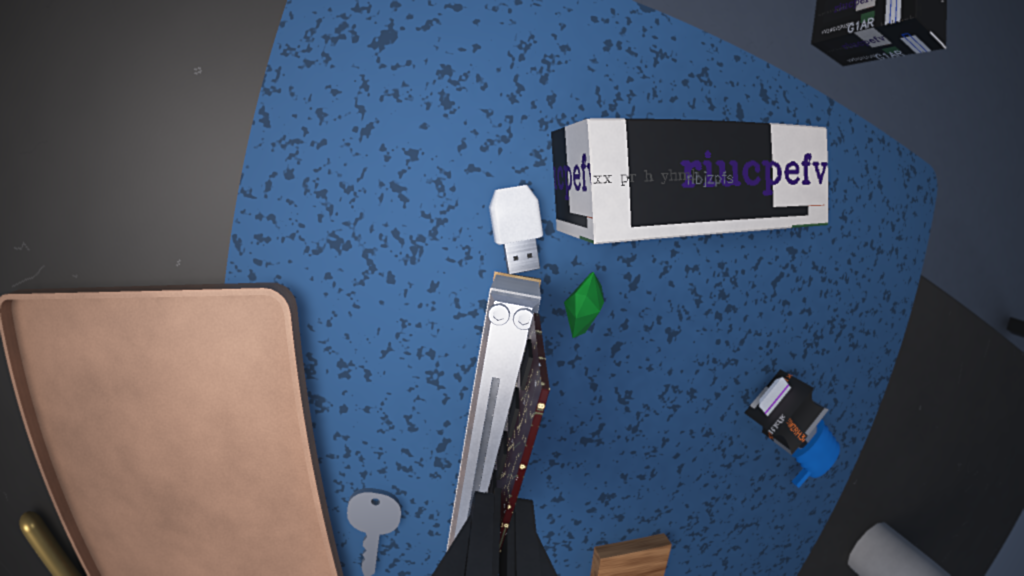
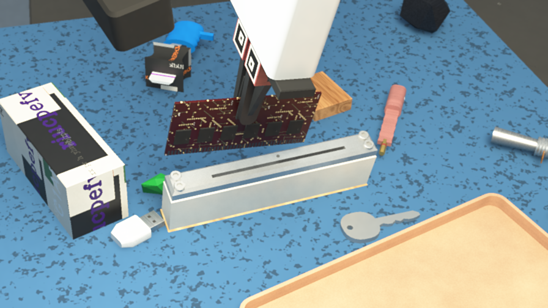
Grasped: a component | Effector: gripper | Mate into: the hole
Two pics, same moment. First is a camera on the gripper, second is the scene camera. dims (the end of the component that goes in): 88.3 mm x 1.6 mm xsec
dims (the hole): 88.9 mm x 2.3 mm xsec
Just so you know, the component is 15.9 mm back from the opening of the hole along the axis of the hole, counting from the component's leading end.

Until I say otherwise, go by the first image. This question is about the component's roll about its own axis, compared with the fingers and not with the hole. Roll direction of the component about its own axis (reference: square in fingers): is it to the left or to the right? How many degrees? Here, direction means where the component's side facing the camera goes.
right, 1°
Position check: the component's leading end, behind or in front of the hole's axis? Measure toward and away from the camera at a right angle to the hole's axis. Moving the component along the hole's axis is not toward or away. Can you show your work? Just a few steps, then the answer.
The first image: leading end at (501, 446), hole at (475, 491)
The second image: leading end at (236, 148), hole at (280, 161)
Let g be the gap along the axis, d the offset away from the first image's camera, and s the offset to the right in the first image
s ≈ 6.2 mm
In the first image it looks -15.0 mm out along the axis: 0.56 g + 0.83 d - 0.03 s = -15.0
In the second image it looks -27.4 mm across the axis (right is positive): 0.84 d - 0.55 s = -27.4
Solving: g = 15.9 mm, d = -28.6 mm
So: in front
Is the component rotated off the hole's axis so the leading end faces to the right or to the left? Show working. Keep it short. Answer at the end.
Leading end at (501, 446)
10 mm back along its center line: (501, 466)
If it were straight, that would be at (499, 462)
The difference has a component of 1.7 px to the right
At about 3.54 px/mm, that's 1.7 / 3.54 = 0.5 mm
Its tail end leans asin(0.5 / 10) = 3° that way, so its leading end points to the left
So: left
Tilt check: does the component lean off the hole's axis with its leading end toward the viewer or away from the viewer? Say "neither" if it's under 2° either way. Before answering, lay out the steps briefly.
Leading end at (501, 446)
10 mm back along its center line: (501, 466)
If it were straight, that would be at (499, 462)
The difference has a component of 3.5 px away from the viewer
At about 2.97 px/mm, that's 3.5 / 2.97 = 1.2 mm
Its tail end leans asin(1.2 / 10) = 7° that way, so its leading end points toward the viewer
So: toward
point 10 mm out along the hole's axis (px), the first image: (472, 507)
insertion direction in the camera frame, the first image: [0.03, -0.15, 0.99]
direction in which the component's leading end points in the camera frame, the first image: [0.00, -0.27, 0.96]
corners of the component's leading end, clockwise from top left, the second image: (167, 153), (299, 140), (300, 142), (168, 155)
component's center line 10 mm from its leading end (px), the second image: (239, 136)
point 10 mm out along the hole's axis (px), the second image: (282, 151)
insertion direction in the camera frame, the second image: [-0.14, 0.62, 0.77]
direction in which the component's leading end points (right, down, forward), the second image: [-0.23, 0.67, 0.70]
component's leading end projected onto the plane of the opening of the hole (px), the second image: (233, 164)
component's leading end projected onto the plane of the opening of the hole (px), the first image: (504, 423)
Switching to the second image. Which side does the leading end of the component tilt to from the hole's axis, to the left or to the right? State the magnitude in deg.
left, 4°
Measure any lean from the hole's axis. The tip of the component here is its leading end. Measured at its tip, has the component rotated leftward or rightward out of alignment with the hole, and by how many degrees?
Leftward, 4°
